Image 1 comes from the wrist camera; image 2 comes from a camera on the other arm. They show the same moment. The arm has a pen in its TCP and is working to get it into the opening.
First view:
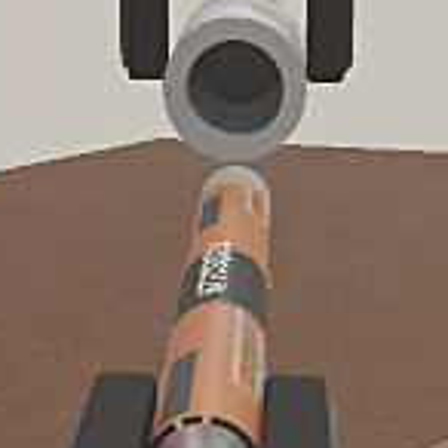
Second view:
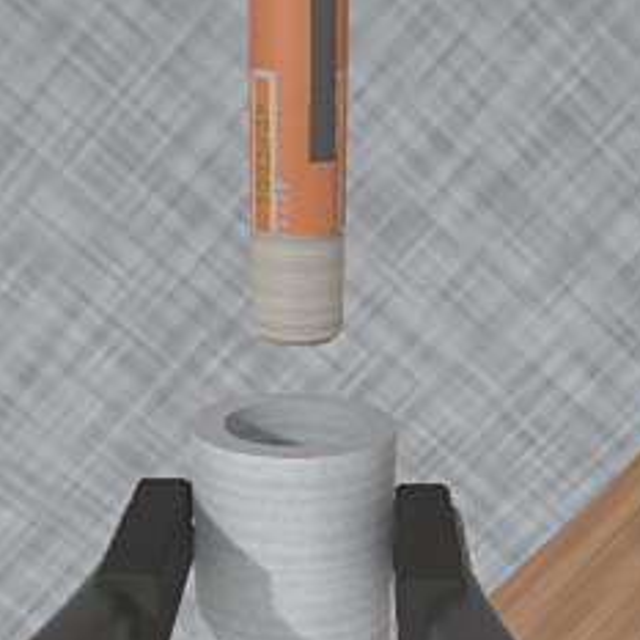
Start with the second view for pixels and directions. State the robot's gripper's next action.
Shift the pen 15.5 mm toward the camera. Then slide it straight in.
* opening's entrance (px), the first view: (234, 90)
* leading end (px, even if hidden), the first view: (235, 199)
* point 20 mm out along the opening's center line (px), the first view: (231, 111)
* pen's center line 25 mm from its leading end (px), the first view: (230, 237)
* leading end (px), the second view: (297, 336)
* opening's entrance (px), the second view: (294, 423)
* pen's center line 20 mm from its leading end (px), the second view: (298, 153)
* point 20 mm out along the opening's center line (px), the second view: (295, 230)
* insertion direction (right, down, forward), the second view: [-0.02, 0.91, 0.42]
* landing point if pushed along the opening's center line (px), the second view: (296, 380)
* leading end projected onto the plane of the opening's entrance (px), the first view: (236, 192)
